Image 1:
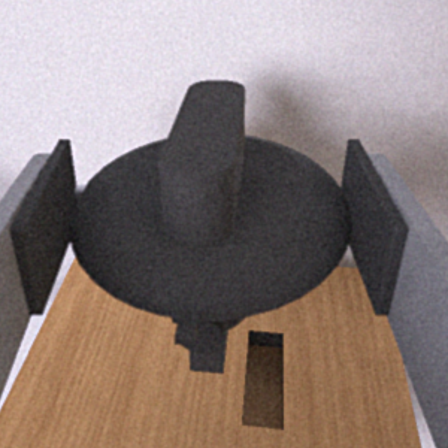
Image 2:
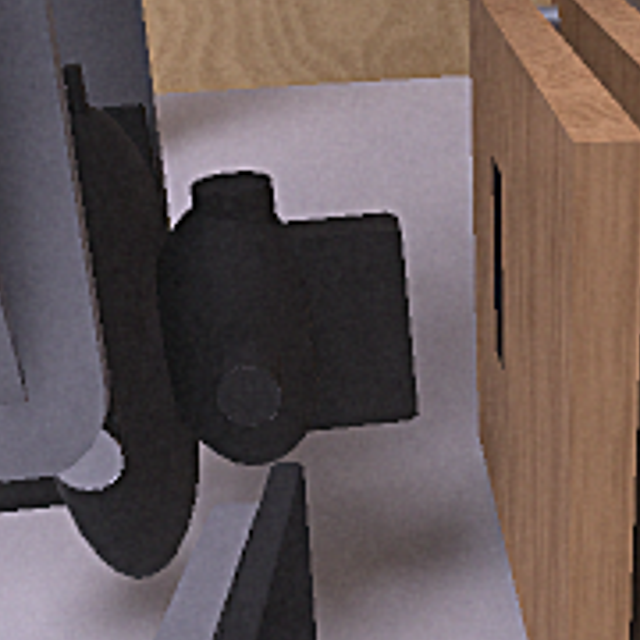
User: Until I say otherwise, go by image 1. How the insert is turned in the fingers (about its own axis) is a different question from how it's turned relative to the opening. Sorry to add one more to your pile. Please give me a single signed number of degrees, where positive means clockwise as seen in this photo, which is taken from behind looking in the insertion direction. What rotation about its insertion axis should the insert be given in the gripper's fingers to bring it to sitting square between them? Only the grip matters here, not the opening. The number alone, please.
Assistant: -7
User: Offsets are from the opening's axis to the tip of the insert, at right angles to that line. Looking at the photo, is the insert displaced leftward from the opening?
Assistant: Yes
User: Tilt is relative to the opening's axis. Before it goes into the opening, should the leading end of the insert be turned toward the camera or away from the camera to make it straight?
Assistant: away
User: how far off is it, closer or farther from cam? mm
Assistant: farther, 2 mm
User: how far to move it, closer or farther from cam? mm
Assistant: closer, 2 mm
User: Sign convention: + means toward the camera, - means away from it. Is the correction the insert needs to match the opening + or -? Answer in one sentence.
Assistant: The correction is +.
